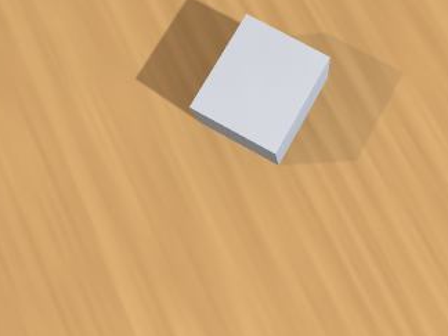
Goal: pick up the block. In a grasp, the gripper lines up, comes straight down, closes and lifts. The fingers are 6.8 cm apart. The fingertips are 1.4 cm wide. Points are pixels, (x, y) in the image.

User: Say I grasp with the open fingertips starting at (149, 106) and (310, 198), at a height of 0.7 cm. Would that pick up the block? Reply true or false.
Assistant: true
